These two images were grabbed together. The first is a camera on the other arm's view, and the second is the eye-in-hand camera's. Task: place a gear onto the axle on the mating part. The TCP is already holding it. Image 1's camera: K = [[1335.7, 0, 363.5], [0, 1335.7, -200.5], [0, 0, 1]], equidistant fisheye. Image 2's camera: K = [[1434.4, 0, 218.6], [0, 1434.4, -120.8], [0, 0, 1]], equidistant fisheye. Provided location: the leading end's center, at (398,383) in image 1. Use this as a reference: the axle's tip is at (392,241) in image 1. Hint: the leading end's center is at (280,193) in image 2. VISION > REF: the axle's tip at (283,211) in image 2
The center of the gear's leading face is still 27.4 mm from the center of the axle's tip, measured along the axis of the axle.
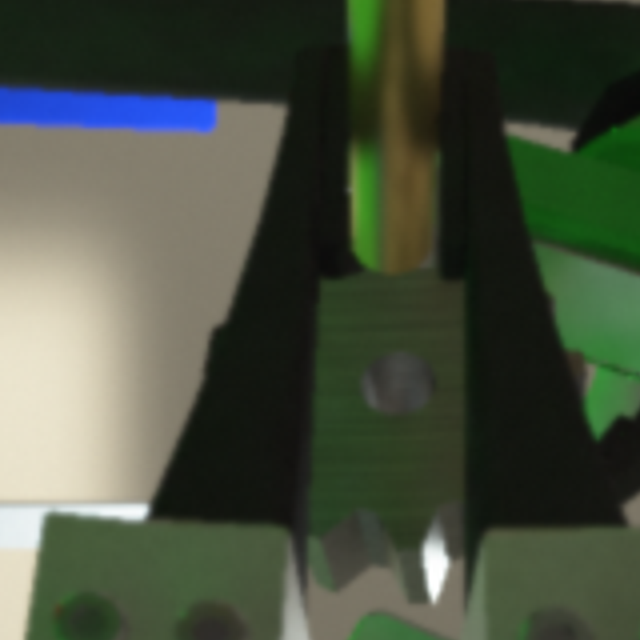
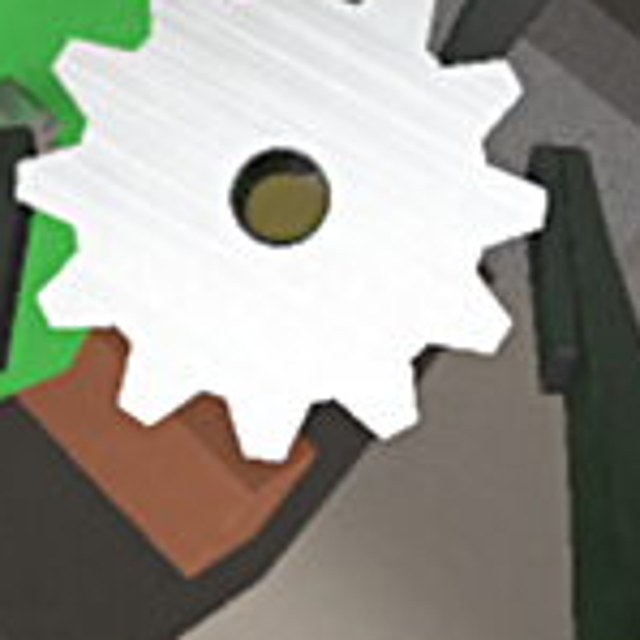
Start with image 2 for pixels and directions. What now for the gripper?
Swing the gear's back end 6° left, pivoting on its leading end. Move the gear 2.4 mm left and 2.2 mm down in the image. Then push it straight on.
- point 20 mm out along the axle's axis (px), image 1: (390,333)
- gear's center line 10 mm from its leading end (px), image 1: (404,420)
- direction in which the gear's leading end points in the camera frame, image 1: [-0.10, -0.83, -0.55]
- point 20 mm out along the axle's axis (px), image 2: (265,213)
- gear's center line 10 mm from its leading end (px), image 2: (280,195)
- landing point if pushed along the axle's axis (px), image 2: (303,193)
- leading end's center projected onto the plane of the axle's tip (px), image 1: (401,264)
